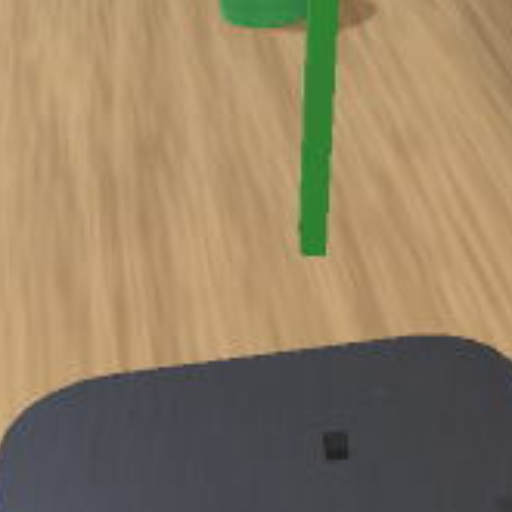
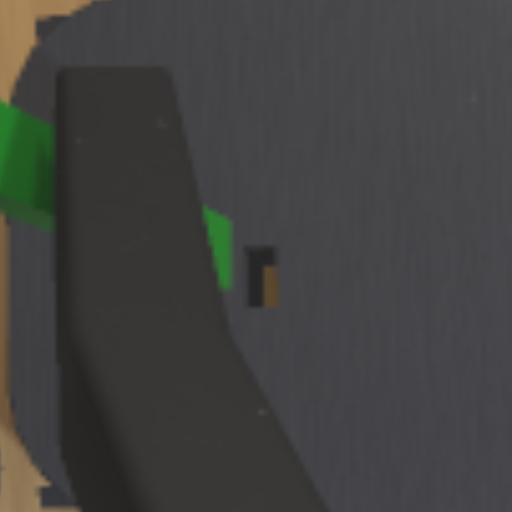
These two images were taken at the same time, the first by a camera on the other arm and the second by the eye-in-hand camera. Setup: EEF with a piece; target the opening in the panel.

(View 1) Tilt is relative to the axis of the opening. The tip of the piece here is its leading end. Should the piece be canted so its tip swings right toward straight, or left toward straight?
Right
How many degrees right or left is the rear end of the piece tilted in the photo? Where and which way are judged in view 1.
10° right.
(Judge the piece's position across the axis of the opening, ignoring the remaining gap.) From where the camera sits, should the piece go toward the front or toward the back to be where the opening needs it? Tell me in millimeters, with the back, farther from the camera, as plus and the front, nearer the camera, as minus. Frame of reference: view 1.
-1.7 mm
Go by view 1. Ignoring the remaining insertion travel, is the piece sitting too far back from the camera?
Yes.
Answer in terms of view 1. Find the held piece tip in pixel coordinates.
x=311, y=242
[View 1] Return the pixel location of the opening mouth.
x=335, y=445
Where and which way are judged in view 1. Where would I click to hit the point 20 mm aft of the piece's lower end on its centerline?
x=317, y=118
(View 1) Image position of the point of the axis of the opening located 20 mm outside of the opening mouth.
x=318, y=344
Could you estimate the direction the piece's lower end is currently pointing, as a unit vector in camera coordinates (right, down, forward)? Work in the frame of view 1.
[-0.14, 0.77, 0.62]
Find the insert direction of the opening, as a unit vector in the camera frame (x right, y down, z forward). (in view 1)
[0.03, 0.77, 0.64]
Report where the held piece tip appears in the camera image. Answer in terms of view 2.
x=214, y=255
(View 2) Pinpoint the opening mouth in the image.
x=261, y=276
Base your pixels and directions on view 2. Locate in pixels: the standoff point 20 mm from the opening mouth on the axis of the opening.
x=243, y=257
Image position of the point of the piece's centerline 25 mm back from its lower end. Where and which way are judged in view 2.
x=136, y=219
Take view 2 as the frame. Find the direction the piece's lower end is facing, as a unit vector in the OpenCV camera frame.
[0.40, 0.26, 0.88]
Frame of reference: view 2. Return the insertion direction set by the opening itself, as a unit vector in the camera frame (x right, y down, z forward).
[0.24, 0.25, 0.94]
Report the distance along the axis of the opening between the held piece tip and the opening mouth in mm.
36.9 mm
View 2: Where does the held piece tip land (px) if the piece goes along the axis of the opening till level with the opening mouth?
x=251, y=290
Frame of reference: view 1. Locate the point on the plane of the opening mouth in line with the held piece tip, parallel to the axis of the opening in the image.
x=343, y=438
